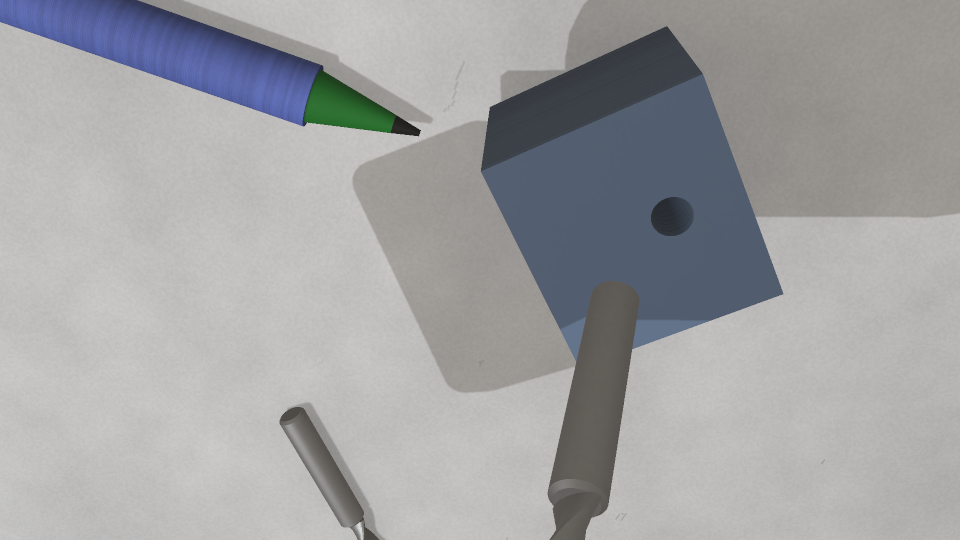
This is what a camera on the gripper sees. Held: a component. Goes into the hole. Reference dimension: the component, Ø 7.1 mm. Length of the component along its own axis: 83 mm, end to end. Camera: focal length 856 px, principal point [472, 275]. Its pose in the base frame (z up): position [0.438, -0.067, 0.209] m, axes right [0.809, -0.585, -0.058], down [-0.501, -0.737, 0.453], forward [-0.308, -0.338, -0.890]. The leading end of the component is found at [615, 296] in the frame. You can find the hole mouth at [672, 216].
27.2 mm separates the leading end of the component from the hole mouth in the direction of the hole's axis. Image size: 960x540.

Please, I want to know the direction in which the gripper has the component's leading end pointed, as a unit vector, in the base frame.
[0.28, 0.06, -0.96]
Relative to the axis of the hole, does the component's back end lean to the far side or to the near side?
Far side
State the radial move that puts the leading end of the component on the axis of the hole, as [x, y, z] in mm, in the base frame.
[10.8, -5.9, 0.0]
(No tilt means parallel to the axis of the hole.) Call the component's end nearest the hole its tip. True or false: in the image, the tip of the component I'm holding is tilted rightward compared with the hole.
True
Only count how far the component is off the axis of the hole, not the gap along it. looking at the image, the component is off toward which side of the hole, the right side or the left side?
the left side
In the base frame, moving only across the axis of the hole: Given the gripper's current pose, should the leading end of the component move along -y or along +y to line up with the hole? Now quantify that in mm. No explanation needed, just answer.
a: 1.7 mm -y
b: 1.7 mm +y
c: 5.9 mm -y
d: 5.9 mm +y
c
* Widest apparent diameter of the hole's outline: 44 px
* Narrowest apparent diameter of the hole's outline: 38 px
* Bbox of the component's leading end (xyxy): [596, 281, 634, 311]
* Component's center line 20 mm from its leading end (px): [597, 394]
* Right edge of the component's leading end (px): [634, 294]
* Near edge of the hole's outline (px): [667, 197]
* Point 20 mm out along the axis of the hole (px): [691, 267]
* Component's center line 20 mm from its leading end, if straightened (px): [629, 371]
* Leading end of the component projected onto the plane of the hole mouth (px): [601, 223]
